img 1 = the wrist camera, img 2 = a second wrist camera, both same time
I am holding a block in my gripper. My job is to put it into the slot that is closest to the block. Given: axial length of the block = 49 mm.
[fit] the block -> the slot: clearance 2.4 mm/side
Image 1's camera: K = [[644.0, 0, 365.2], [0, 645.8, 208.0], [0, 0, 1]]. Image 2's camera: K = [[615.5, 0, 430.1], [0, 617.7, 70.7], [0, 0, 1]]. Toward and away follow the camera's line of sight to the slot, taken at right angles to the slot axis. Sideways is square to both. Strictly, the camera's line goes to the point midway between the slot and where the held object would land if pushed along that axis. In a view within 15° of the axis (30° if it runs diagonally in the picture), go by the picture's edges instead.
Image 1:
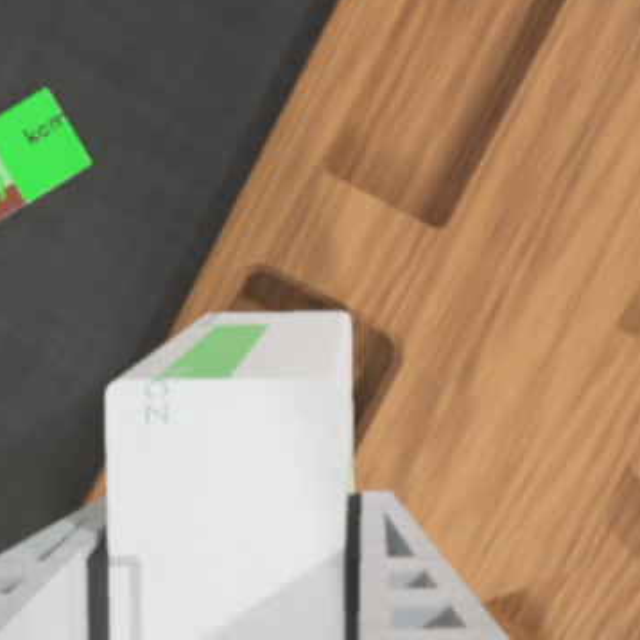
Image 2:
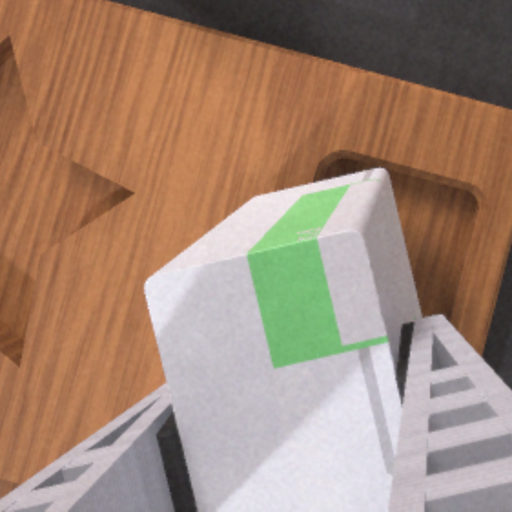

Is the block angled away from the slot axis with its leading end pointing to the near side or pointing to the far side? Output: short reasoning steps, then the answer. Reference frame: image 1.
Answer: If it were straight, the block would be seen about 25° from end-on
It's seen about 23° from end-on
Its back end leans 25 - 23 = 2° to the near side, so its leading end points to the far side
Final answer: far side

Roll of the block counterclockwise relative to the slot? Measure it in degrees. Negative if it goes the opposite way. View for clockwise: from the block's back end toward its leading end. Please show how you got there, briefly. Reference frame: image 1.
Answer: Across its leading end, its midline runs from (203,451) to (352,449)
Matched to the slot, that would run from (211,416) to (344,484)
So it's rolled about 28° counterclockwise
Final answer: +28

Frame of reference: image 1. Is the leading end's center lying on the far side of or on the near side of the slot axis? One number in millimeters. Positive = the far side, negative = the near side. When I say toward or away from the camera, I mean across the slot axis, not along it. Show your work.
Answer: Image 1: leading end at (277,450), slot at (259,434)
Image 2: leading end at (347,310), slot at (370,311)
Let g be the gap along the axis, d the offset away from image 1's camera, and s the offset to the right in image 1
s ≈ 4.9 mm
In image 1 it looks 1.3 mm out along the axis: 0.42 g + 0.91 d - 0.04 s = 1.3
In image 2 it looks 0.7 mm out along the axis: 0.34 g - 0.94 d + 0.03 s = 0.7
Solving: g = 2.7 mm, d = 0.4 mm
Final answer: +0.4

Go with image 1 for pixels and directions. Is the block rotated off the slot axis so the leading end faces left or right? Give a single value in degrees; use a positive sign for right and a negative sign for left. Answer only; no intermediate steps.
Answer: -1
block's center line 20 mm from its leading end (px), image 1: (262,495)
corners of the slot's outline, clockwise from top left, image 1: (250,265), (402,345), (268,597), (120,521)
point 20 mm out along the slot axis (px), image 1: (237,479)
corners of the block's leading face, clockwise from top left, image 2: (247,198), (387,165), (446,422), (308,454)
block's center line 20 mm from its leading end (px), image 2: (332,354)
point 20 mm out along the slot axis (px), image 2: (361,350)
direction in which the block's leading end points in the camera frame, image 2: [0.00, -0.02, 1.00]
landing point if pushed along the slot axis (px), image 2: (348,306)
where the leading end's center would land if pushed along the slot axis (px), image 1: (279,445)
